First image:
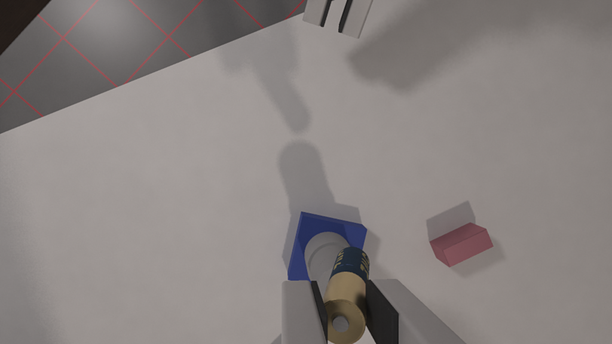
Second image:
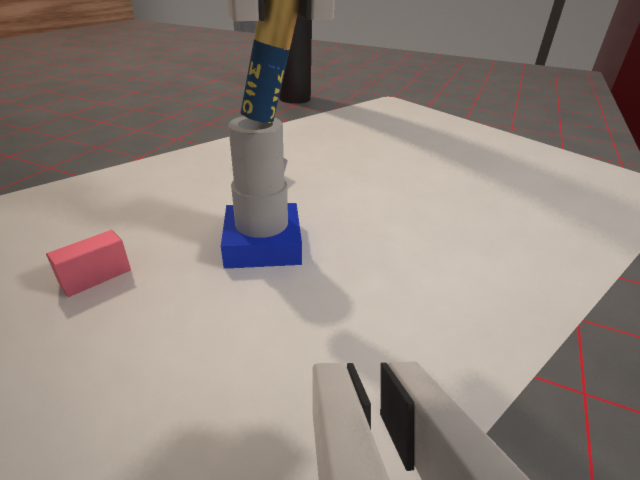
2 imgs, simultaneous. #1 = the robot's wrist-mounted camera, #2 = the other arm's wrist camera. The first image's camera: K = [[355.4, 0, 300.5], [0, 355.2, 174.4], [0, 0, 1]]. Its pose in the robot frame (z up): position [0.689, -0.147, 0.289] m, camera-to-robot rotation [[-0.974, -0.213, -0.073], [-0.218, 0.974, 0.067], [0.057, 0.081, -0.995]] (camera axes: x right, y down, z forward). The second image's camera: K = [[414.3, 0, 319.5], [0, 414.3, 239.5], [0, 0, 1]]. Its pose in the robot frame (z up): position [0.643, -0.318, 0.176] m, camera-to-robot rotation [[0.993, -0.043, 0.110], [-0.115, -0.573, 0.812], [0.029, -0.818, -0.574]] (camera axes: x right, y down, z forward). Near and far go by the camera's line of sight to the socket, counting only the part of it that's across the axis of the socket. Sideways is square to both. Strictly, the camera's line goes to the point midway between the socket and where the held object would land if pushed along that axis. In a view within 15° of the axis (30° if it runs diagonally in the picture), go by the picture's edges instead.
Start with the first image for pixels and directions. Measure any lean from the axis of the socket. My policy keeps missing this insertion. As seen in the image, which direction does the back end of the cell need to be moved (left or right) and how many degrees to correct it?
Right, 14.3 degrees
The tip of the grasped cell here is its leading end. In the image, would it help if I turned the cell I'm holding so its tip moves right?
No
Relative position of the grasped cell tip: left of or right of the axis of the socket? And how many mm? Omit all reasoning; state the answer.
right, 12.0 mm
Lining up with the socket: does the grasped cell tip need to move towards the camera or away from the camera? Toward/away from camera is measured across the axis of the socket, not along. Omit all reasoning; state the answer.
away
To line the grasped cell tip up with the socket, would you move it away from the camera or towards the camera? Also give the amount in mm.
away, 17.2 mm
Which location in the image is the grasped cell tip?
(352, 262)
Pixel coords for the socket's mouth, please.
(343, 291)
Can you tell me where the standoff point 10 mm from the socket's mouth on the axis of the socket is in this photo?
(346, 298)
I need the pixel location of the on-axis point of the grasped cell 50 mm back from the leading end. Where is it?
(344, 304)
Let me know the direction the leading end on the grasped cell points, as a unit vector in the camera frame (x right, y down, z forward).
[0.21, -0.10, 0.97]
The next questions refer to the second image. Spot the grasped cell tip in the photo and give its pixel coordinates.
(257, 117)
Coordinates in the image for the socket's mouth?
(255, 123)
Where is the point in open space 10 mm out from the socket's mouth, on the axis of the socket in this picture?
(254, 106)
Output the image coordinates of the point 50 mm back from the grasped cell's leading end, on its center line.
(277, 16)
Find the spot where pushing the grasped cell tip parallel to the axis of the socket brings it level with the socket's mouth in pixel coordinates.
(258, 136)
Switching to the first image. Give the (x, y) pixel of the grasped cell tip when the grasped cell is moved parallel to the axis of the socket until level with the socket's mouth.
(348, 256)
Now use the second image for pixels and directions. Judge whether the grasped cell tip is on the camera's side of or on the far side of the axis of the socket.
camera's side
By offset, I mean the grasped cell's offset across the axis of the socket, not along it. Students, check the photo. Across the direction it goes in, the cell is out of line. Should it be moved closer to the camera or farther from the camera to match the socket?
Farther
